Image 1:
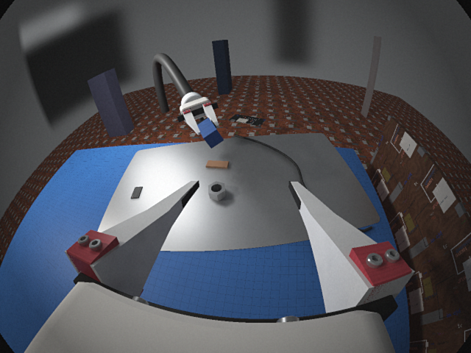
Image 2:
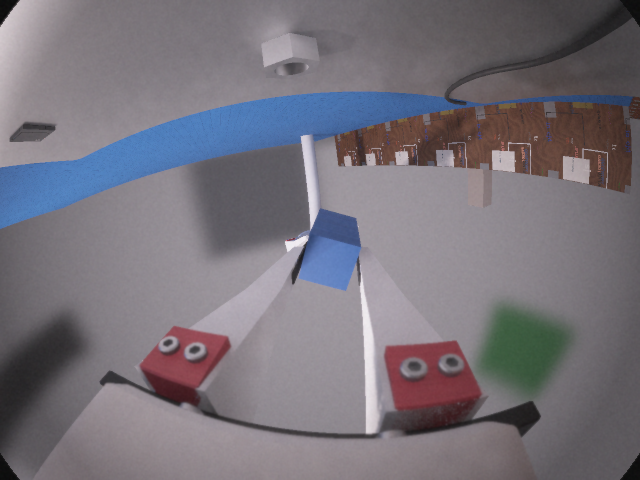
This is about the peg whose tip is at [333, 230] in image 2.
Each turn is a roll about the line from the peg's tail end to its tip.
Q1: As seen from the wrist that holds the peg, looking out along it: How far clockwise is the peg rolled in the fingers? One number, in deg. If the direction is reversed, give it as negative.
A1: 16.0
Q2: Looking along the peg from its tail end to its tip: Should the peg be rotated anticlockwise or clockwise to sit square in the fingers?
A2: Anticlockwise
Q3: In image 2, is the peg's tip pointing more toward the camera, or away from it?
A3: Away
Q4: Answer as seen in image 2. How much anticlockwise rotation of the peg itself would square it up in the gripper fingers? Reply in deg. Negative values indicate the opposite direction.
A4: 16.0
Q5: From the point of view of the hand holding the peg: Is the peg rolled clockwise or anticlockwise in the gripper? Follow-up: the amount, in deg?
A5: Clockwise, 16.0°
